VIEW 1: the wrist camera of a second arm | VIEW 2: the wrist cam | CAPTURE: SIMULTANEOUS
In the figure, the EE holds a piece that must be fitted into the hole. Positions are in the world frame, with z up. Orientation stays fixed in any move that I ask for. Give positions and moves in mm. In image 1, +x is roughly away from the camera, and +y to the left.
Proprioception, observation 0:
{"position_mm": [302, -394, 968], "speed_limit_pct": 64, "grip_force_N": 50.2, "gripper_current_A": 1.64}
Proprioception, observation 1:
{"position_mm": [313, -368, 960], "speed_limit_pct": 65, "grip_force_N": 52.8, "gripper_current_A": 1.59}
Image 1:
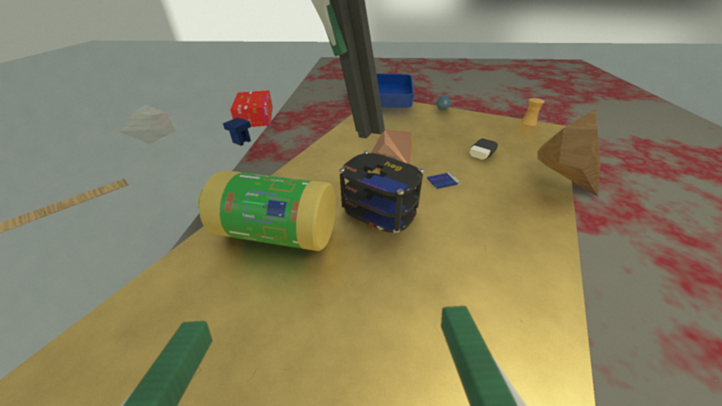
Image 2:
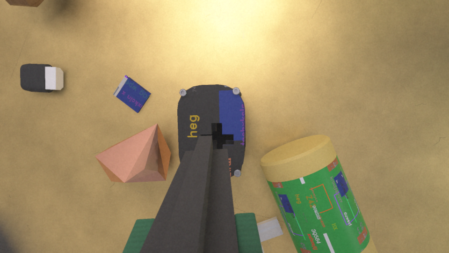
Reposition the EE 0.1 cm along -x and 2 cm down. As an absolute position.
[312, -368, 940]

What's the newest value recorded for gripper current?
1.59 A
